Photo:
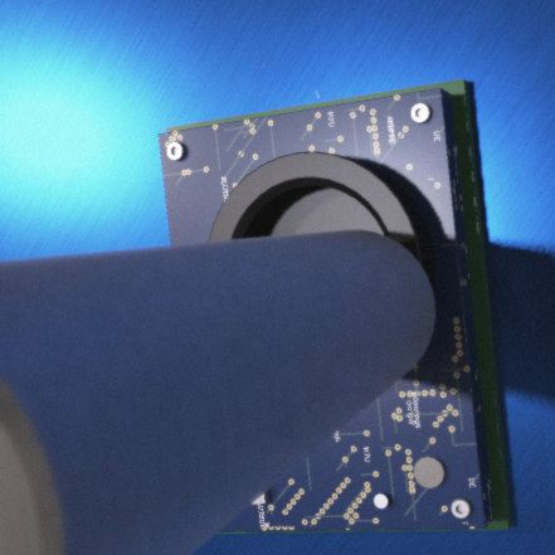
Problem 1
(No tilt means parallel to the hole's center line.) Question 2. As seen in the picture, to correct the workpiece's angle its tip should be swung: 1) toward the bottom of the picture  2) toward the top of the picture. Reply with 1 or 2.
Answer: 1

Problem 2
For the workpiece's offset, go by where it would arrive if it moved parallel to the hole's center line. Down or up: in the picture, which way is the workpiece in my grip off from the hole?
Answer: down

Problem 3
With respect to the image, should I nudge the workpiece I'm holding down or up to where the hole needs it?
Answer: up

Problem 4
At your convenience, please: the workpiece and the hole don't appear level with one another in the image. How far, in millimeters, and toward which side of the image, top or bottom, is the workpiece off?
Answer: Toward the bottom, 10.7 mm

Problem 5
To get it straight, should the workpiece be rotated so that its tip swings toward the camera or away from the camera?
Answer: Toward the camera

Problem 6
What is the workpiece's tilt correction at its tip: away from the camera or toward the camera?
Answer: The tip needs 5.0° toward the camera.

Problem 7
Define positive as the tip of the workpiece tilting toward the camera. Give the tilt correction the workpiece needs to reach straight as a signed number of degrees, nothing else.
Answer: 5.0

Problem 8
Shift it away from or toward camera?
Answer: Away
